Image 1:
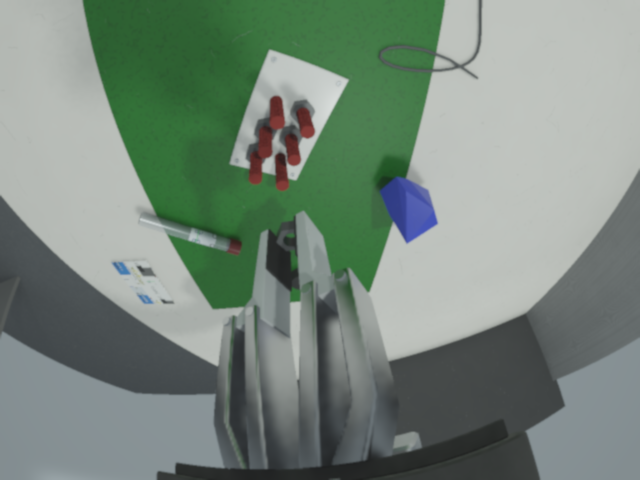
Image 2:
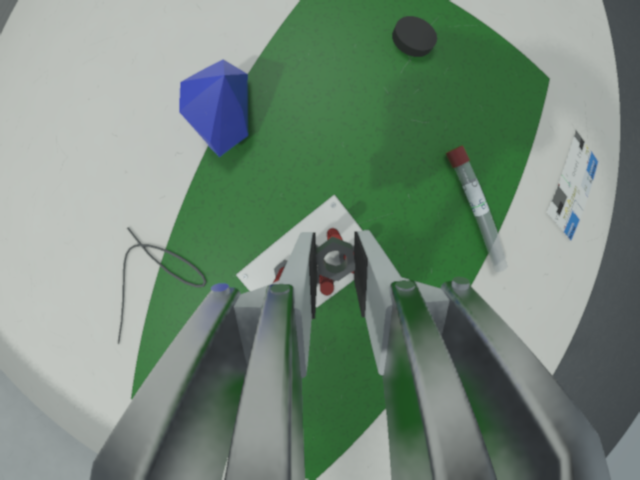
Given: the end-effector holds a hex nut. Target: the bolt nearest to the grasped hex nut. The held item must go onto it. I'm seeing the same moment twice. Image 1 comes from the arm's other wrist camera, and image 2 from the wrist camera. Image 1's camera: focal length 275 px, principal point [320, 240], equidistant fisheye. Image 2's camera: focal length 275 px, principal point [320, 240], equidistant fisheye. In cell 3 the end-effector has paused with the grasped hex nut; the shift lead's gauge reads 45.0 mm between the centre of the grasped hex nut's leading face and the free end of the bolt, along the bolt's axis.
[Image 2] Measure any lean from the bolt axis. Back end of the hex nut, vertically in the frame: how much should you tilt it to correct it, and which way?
9°, up
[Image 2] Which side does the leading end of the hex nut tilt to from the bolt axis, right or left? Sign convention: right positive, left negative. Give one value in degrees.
1
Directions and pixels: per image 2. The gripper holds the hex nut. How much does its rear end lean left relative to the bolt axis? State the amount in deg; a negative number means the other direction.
1
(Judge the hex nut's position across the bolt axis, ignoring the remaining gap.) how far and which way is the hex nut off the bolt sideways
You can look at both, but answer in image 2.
2.7 mm left
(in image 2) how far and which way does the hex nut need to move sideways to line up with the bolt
2.7 mm right
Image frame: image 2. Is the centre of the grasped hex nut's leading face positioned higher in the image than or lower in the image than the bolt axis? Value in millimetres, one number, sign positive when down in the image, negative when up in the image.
-1.1
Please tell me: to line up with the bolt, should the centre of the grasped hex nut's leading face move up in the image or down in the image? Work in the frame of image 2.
down
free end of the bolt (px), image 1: [282, 186]
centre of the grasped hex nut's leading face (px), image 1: [291, 231]
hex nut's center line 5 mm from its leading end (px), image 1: [291, 236]
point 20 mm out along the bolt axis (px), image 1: [284, 204]
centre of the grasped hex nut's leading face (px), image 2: [335, 255]
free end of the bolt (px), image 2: [335, 242]
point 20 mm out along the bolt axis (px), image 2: [337, 247]
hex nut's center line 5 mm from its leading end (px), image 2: [335, 259]
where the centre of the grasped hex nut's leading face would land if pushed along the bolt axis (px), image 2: [331, 240]
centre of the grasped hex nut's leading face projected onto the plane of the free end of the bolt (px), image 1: [286, 185]
